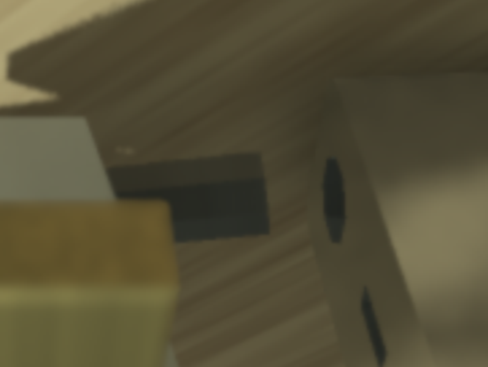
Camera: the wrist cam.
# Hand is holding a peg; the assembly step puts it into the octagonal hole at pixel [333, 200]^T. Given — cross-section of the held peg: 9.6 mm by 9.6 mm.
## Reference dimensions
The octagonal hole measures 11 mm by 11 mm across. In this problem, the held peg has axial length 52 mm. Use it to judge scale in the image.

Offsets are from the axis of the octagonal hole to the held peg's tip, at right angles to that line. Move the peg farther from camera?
Yes

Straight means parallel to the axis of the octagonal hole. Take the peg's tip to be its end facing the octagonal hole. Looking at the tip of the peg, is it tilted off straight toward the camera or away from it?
Toward

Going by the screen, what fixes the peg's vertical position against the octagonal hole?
Bring it lower

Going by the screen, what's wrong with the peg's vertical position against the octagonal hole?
It's high

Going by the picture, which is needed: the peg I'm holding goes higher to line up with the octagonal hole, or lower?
lower

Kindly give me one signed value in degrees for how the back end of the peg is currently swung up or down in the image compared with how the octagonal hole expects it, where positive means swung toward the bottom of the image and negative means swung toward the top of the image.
+4°

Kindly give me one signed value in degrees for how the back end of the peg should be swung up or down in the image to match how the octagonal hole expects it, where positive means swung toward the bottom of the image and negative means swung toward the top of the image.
-4°

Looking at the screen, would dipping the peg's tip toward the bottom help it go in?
Yes
